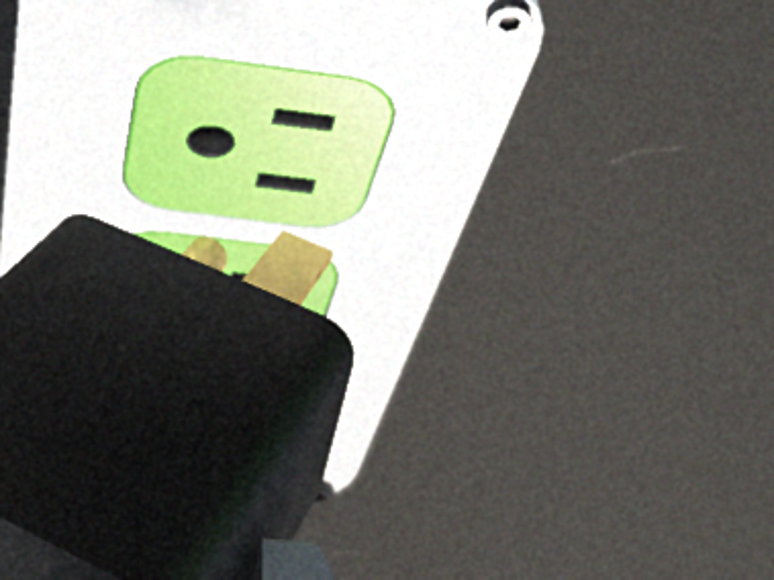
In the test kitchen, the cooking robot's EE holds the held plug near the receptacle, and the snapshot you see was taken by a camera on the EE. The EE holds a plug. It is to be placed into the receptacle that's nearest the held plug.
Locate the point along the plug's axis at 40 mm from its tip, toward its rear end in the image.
[76, 501]
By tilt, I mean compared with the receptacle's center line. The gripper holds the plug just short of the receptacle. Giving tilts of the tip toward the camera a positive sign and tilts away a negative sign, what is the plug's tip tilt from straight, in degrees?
-20°
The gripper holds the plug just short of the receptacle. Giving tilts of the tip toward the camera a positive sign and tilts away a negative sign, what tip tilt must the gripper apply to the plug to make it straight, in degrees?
+20°
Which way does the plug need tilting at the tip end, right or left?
Left
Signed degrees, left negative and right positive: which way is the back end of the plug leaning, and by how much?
-23°
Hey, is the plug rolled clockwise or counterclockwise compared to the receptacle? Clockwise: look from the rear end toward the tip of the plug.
counterclockwise
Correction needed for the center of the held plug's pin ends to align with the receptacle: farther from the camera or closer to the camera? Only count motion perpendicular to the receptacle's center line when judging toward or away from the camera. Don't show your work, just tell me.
farther
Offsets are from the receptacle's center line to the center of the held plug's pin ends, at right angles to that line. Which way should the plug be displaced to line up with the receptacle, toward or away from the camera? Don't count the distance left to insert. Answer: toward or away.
away
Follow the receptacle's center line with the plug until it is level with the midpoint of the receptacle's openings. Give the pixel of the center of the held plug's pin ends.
[261, 117]
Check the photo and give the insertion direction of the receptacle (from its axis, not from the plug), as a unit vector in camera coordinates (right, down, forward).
[0.01, -0.66, 0.75]
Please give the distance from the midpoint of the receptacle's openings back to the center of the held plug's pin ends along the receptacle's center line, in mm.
23.6 mm
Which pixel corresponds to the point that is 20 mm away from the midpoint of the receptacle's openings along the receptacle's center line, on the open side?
[251, 275]
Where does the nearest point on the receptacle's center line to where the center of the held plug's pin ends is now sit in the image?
[250, 301]
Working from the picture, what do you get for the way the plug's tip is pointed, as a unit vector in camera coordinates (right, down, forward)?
[0.39, -0.32, 0.86]
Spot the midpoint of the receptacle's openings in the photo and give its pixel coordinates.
[255, 147]
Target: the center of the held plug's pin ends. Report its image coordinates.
[256, 271]
